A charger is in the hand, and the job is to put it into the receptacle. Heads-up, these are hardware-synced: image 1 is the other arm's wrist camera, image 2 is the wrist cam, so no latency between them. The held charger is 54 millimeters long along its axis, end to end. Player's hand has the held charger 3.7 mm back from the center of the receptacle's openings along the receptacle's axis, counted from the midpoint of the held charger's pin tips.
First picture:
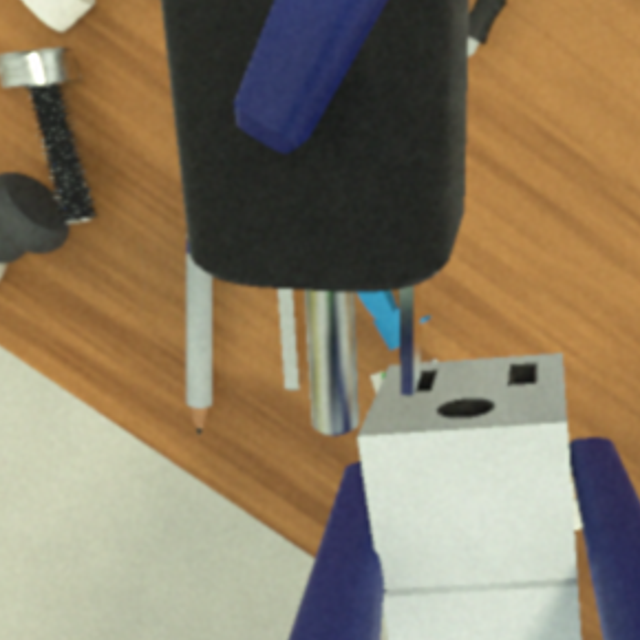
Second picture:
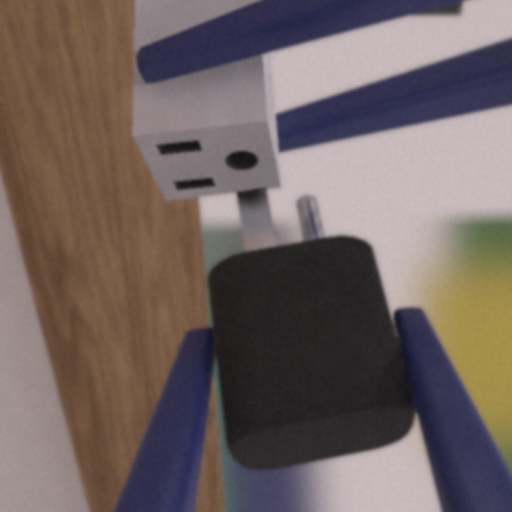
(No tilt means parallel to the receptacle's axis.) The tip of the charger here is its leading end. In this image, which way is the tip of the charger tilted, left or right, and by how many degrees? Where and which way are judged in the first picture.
Left, 6 degrees
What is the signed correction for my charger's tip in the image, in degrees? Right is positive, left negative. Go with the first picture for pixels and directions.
6°
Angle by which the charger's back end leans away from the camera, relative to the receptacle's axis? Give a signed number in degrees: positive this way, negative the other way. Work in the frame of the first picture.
-7
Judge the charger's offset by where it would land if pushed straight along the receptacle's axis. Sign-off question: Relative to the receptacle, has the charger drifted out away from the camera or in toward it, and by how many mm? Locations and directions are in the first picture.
In toward the camera, 10 mm
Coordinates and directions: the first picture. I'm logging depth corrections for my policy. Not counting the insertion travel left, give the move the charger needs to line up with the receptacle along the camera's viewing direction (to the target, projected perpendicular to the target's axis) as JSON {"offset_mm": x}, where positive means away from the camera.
{"offset_mm": 10}
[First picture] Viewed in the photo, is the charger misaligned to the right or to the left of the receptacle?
Left
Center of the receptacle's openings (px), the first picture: (469, 391)
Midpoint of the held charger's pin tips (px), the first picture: (346, 402)
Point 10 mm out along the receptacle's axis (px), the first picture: (460, 309)
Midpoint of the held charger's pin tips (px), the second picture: (279, 205)
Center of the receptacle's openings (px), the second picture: (212, 163)
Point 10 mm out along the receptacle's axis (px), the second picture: (214, 206)
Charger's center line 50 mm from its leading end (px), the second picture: (320, 420)
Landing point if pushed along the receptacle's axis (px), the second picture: (278, 190)
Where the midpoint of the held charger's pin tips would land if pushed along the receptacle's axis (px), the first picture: (351, 434)
